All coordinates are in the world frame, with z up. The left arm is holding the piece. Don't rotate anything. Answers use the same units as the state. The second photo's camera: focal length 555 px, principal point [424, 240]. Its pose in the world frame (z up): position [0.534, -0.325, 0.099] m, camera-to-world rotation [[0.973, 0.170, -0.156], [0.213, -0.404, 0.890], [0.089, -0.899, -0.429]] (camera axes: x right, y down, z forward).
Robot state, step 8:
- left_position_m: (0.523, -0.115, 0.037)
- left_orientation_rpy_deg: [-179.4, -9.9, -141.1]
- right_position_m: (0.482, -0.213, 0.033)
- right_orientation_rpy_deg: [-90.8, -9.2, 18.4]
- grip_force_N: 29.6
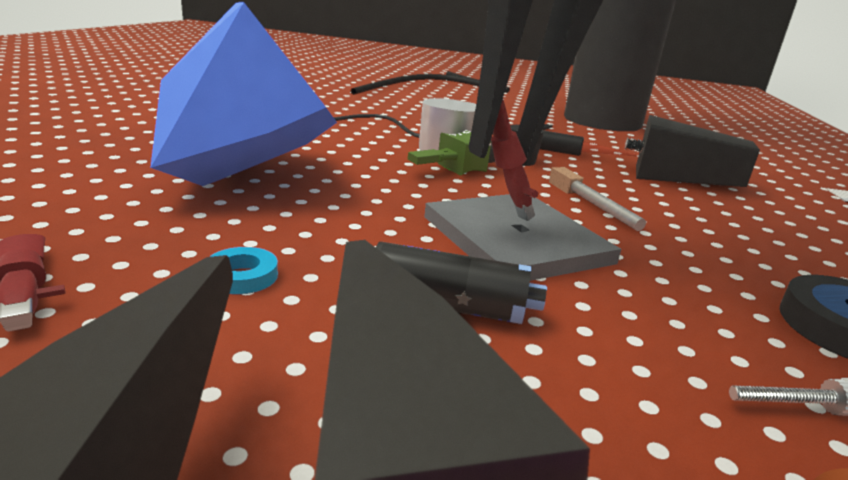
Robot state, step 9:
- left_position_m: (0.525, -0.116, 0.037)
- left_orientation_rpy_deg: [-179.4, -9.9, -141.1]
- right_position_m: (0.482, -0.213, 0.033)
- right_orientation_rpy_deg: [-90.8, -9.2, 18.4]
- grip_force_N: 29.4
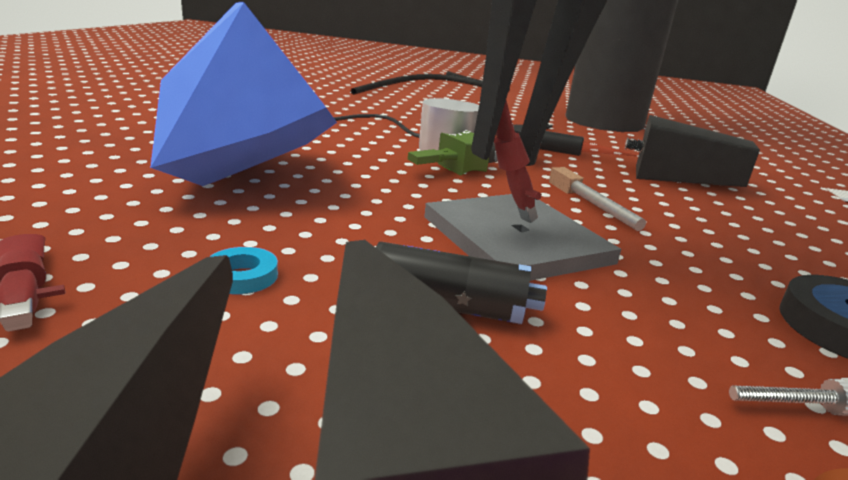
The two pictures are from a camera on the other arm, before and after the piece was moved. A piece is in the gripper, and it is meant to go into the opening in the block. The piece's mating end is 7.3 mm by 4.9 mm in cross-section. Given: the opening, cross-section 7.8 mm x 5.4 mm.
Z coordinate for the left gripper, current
0.037 m
